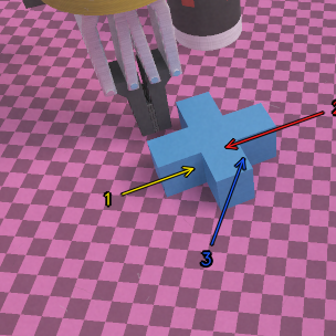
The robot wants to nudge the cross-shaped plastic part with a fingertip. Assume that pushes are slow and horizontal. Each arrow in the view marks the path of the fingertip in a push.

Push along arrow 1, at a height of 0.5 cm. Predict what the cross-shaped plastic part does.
It slides along with almost no turn.
